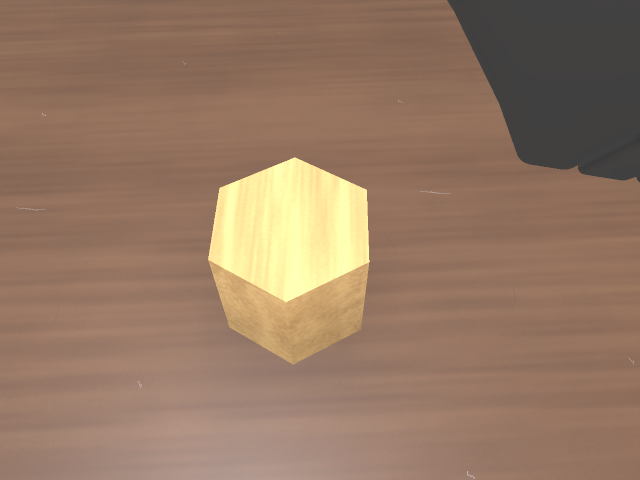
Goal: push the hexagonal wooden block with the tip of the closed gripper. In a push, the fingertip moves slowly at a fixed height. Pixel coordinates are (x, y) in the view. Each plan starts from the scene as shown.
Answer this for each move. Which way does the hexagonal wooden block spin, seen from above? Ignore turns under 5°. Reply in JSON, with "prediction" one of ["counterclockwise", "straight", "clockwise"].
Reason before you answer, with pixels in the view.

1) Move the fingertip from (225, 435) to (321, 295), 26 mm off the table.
Center of mass: (294, 262)
Looking along the push, its line passes 15 mm right of the center of mass.
Pushing on the right turns it counterclockwise.
Answer: {"prediction": "counterclockwise"}

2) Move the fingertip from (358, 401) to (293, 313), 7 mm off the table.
Center of mass: (294, 262)
Looking along the push, its line passes 6 mm left of the center of mass.
Pushing on the left turns it clockwise.
Answer: {"prediction": "clockwise"}

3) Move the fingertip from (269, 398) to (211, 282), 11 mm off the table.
Center of mass: (294, 262)
Looking along the push, its line passes 25 mm left of the center of mass.
Pushing on the left turns it clockwise.
Answer: {"prediction": "clockwise"}

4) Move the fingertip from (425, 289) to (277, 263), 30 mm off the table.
Center of mass: (294, 262)
Looking along the push, its line passes 7 mm left of the center of mass.
Pushing on the left turns it clockwise.
Answer: {"prediction": "clockwise"}

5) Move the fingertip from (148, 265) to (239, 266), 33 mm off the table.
Center of mass: (294, 262)
Looking along the push, its line passes 9 mm right of the center of mass.
Pushing on the right turns it counterclockwise.
Answer: {"prediction": "counterclockwise"}
